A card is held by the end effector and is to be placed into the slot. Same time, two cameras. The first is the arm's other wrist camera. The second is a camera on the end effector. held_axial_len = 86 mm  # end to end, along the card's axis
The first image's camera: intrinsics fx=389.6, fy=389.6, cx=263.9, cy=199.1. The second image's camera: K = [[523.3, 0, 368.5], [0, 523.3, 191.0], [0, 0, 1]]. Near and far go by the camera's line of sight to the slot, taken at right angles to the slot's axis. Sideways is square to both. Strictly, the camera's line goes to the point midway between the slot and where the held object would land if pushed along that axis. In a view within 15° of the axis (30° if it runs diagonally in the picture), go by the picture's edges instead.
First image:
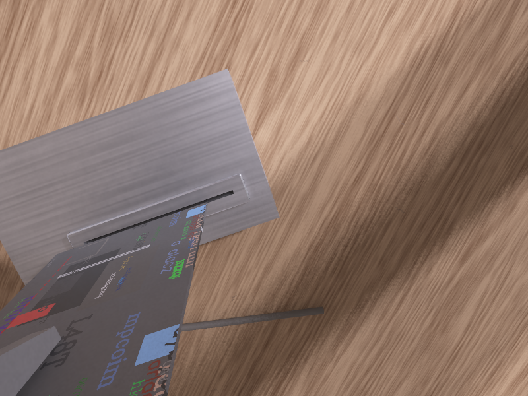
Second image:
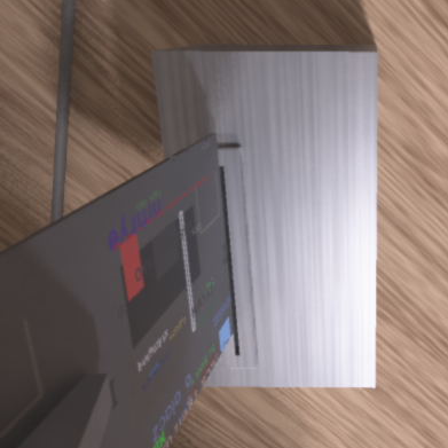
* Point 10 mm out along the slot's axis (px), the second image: (219, 284)
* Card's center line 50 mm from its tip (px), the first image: (73, 316)
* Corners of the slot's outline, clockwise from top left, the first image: (86, 241), (229, 191), (231, 194), (87, 244)
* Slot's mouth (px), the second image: (229, 266)

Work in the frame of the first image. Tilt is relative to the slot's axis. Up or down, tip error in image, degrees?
Up 4°

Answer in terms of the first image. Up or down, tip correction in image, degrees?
Down 4°

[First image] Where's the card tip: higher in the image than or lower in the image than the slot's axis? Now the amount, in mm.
Lower, 3 mm

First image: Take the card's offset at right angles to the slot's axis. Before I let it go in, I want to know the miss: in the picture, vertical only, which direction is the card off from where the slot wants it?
Down
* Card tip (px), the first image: (132, 229)
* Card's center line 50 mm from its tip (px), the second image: (119, 360)
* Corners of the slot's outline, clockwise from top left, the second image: (218, 169), (224, 169), (239, 352), (234, 352)
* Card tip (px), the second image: (224, 238)
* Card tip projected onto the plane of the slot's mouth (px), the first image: (134, 227)
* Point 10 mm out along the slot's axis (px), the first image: (151, 227)
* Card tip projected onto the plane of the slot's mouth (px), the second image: (226, 234)
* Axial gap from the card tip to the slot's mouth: 2 mm
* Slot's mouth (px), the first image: (158, 218)

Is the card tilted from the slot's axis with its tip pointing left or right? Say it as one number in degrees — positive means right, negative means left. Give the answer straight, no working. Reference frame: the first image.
-1

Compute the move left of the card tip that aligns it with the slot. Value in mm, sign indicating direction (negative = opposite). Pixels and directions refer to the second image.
-5

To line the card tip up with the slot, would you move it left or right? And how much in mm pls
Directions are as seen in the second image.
Right, 5 mm
